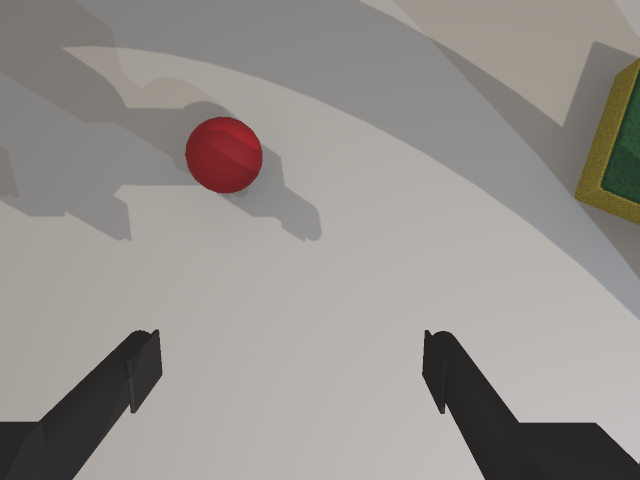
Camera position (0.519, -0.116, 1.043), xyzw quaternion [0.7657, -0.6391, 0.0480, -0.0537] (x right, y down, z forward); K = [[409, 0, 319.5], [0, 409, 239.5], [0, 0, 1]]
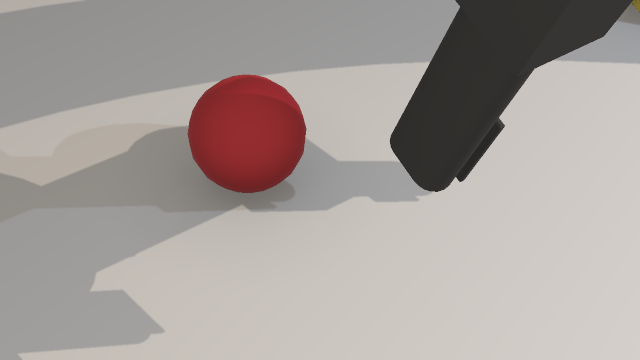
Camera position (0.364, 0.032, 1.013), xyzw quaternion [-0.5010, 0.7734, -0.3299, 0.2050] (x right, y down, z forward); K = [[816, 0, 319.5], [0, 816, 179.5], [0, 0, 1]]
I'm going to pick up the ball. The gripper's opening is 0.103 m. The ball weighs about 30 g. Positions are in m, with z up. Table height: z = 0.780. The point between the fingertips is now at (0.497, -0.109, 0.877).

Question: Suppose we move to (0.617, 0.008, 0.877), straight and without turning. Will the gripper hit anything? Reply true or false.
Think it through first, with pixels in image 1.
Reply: Path of the gripper's tip: (292, 352) to (83, 27)
Height above the table: 0.097 m to 0.097 m
Nothing is in the way.
Answer: false

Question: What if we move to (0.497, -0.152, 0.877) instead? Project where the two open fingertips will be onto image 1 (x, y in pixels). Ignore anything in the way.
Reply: (268, 371) and (531, 372)
